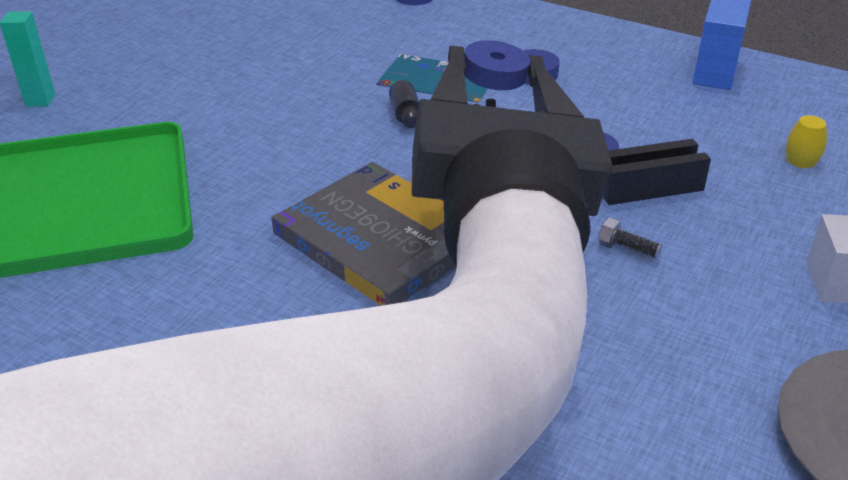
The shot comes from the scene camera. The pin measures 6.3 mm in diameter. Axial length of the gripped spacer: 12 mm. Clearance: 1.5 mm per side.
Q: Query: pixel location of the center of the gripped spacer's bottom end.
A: (493, 74)
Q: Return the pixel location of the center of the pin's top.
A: (490, 100)
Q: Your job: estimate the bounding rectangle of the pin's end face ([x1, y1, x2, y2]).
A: [485, 98, 496, 103]
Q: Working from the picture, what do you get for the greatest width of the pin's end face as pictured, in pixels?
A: 10 px
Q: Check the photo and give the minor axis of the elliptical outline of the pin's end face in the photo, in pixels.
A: 5 px
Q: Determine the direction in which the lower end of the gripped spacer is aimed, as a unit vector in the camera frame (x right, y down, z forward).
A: [-0.13, 0.78, 0.62]
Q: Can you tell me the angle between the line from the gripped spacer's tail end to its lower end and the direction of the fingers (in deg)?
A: 90 deg
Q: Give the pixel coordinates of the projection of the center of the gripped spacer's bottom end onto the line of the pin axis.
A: (492, 72)
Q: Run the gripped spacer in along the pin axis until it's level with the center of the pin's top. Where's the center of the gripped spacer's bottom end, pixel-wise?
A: (492, 103)
